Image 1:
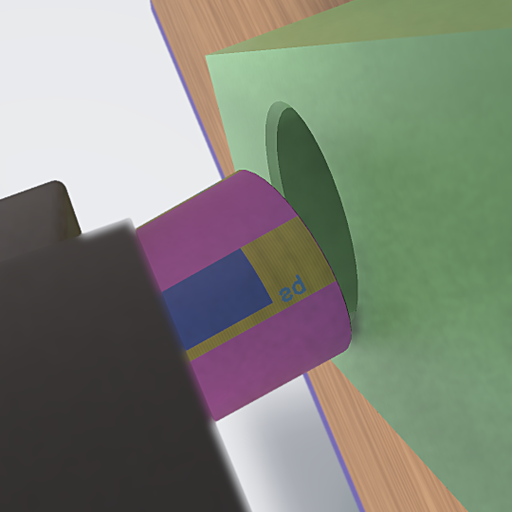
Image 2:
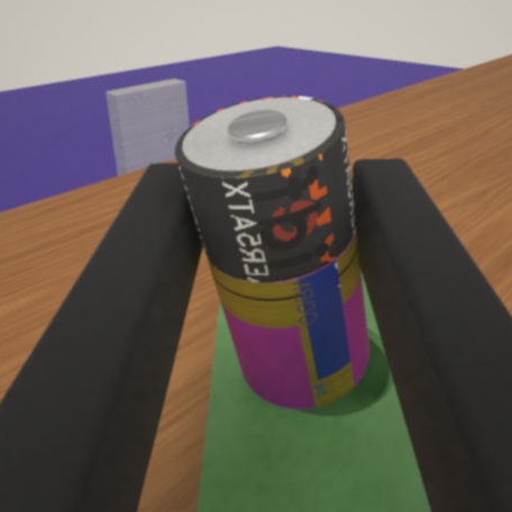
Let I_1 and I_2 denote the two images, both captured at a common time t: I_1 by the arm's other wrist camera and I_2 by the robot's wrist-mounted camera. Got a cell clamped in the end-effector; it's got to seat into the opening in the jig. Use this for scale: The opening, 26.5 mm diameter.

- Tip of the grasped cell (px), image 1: [288, 260]
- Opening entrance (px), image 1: [306, 215]
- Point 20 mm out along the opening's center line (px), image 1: [153, 266]
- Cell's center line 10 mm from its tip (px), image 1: [218, 299]
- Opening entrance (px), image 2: [324, 359]
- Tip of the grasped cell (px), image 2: [304, 351]
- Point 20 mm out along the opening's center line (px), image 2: [326, 277]
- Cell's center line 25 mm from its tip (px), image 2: [284, 256]
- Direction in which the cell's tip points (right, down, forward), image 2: [0.17, 0.84, 0.51]
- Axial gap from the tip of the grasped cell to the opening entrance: 0.0038 m
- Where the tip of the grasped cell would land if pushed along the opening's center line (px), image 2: [304, 366]
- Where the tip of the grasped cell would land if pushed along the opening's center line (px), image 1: [318, 250]
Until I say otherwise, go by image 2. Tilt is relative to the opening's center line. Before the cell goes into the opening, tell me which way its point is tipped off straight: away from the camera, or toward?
Away
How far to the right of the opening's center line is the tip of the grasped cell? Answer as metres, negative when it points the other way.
-0.0042
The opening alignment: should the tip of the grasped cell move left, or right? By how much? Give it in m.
0.0042 m right
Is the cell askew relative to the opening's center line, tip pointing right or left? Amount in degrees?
8° right
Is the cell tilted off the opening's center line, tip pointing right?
Yes
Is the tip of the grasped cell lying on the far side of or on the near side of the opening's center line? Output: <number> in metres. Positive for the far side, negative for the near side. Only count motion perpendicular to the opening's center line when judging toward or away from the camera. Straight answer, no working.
-0.0022
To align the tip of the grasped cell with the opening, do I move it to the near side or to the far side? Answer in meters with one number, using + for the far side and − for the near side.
0.0022
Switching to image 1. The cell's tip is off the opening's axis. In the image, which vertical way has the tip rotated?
Up
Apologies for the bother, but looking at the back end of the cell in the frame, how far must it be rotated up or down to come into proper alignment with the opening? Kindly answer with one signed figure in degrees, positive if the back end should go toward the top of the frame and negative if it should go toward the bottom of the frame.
+11°
